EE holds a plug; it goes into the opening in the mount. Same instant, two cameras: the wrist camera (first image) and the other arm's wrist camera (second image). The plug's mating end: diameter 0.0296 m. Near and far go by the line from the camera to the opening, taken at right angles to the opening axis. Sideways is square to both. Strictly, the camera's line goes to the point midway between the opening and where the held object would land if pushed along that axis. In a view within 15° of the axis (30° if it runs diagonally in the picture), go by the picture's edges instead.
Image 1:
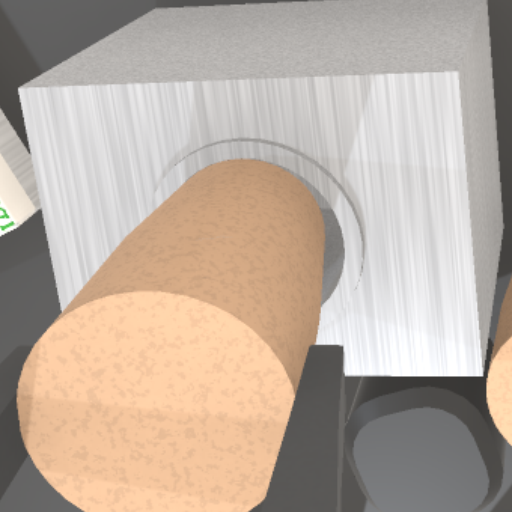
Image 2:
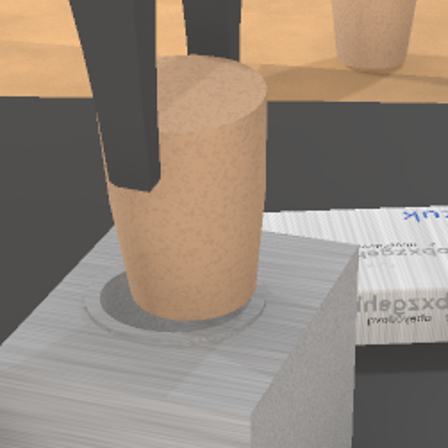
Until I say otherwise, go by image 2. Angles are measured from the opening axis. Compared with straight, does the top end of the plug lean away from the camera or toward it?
toward

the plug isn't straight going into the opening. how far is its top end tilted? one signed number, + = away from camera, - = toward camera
-6°

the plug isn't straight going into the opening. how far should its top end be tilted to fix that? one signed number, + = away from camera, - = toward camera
+6°

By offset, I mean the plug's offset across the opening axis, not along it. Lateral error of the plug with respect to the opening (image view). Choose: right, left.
Right

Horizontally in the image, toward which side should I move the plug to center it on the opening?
The left.

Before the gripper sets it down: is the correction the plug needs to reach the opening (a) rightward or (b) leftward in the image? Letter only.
b

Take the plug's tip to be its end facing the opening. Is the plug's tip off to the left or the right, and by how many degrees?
The right, 3°

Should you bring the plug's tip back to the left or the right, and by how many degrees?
The left, 3°

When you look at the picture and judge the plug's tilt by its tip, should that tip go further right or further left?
The tip should go further left.

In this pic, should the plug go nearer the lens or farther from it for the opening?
Farther

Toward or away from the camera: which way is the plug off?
Toward the camera
